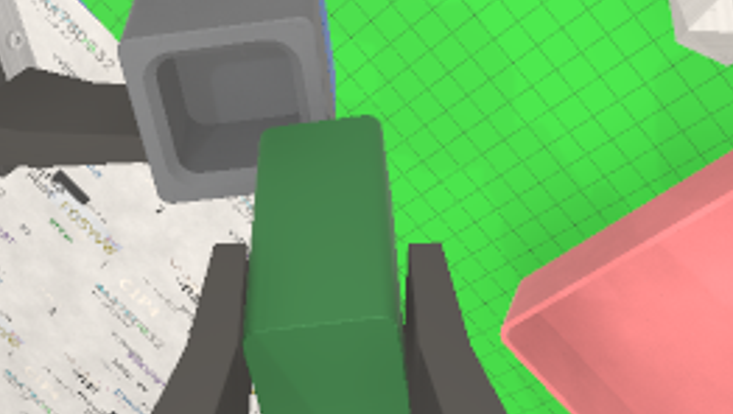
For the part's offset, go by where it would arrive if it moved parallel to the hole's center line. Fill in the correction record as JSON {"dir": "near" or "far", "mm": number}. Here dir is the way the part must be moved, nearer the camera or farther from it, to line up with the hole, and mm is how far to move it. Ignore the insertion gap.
{"dir": "near", "mm": 8.9}
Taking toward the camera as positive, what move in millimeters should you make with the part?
8.9 mm
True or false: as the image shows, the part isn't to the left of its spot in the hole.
True
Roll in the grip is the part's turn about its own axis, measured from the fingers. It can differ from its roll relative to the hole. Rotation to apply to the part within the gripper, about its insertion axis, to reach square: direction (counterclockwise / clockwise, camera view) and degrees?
clockwise, 9°
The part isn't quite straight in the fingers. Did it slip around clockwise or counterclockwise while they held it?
It slipped around counterclockwise, 9 degrees.
